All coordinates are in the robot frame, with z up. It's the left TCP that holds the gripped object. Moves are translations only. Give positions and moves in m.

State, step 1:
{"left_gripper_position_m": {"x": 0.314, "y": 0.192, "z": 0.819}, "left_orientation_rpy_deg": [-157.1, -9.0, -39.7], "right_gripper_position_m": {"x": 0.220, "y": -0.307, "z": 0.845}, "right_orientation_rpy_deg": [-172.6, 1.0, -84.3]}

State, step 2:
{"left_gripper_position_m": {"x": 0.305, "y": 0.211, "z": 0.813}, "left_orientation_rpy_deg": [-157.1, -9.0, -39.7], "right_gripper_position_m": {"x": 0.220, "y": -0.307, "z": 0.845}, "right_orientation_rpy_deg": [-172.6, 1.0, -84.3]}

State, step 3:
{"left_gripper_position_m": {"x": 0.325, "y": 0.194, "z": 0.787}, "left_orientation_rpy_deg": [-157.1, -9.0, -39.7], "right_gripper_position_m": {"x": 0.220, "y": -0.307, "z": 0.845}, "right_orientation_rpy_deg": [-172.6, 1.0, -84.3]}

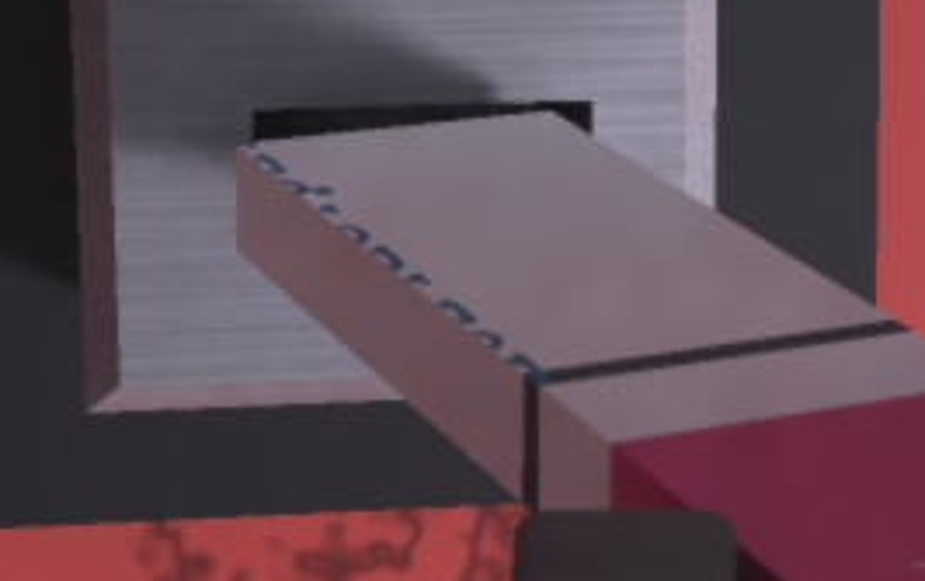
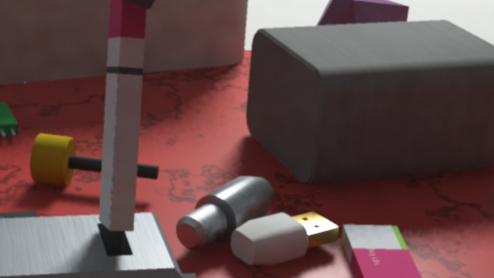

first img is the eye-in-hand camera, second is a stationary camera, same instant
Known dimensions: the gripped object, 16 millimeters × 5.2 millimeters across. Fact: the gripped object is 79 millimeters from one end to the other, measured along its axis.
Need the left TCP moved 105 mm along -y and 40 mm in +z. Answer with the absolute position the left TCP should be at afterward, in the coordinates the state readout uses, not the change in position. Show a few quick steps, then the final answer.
Now at {"x": 0.325, "y": 0.194, "z": 0.787}
Move by {"x": 0.000, "y": -0.105, "z": 0.040}
x: 0.325 + 0.000 = 0.325
y: 0.194 - 0.105 = 0.089
z: 0.787 + 0.040 = 0.827
Answer: {"x": 0.325, "y": 0.089, "z": 0.827}
